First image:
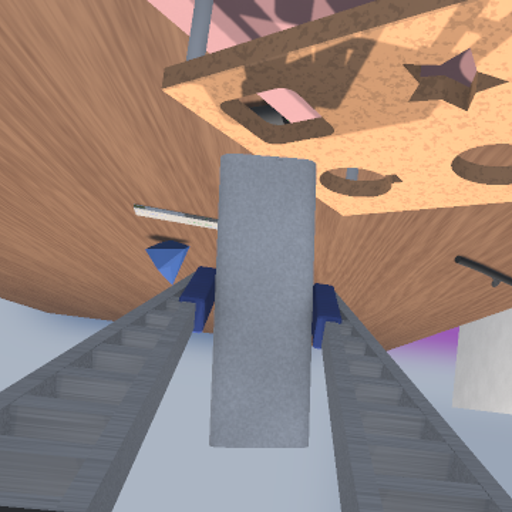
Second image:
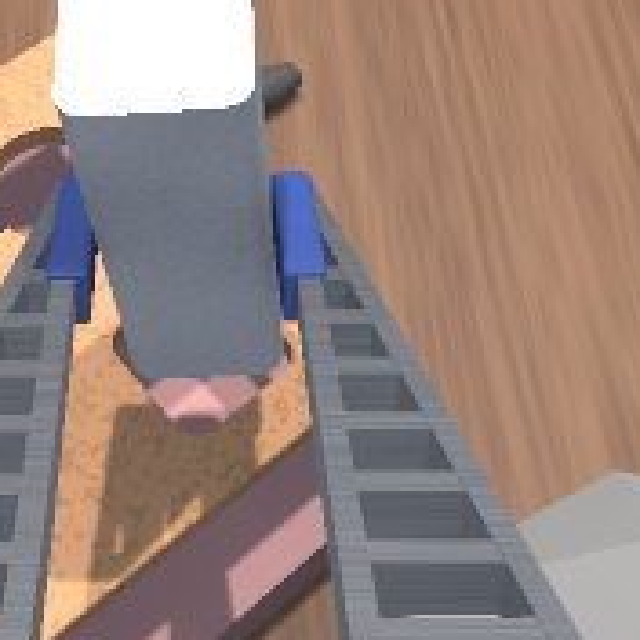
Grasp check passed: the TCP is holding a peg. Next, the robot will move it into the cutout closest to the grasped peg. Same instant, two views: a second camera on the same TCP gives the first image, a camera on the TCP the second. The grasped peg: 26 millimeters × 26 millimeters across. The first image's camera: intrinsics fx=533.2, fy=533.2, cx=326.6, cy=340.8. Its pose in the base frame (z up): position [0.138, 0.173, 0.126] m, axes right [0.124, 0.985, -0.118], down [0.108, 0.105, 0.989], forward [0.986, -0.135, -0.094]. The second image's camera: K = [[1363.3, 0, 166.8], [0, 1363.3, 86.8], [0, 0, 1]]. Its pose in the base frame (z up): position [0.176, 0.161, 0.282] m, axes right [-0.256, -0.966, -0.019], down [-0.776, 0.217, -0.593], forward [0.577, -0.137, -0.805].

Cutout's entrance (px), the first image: [278, 119]
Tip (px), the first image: [268, 174]
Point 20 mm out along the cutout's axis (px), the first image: [269, 185]
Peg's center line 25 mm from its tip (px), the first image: [265, 259]
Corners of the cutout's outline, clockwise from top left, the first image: [213, 104], [288, 85], [339, 133], [269, 146]
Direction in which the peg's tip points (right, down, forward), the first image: [0.03, -1.00, 0.06]
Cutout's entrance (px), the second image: [202, 348]
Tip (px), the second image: [206, 308]
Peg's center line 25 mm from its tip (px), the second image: [192, 234]
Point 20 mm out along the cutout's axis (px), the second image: [202, 298]
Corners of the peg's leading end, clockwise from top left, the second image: [134, 248], [277, 240], [284, 373], [132, 380]
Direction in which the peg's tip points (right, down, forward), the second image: [0.11, 0.60, 0.79]
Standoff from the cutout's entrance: 17.1 mm
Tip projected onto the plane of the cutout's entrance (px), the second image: [206, 351]
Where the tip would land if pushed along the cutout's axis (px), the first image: [275, 117]
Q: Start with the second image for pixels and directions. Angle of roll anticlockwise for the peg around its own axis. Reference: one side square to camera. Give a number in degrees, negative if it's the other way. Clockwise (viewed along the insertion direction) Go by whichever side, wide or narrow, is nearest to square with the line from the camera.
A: -9
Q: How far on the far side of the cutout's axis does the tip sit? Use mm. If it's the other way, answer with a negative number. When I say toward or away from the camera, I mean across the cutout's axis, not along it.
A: -0.5
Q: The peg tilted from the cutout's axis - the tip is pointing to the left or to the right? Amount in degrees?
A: Right, 5 degrees
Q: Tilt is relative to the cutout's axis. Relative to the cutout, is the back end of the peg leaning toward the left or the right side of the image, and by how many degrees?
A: Toward the left side, 5 degrees
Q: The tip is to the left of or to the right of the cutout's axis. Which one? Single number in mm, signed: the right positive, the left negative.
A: 0.7
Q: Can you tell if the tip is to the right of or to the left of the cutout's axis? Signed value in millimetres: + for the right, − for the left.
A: 0.7
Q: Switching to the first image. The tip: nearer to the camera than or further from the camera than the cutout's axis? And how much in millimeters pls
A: Nearer, 0.5 mm
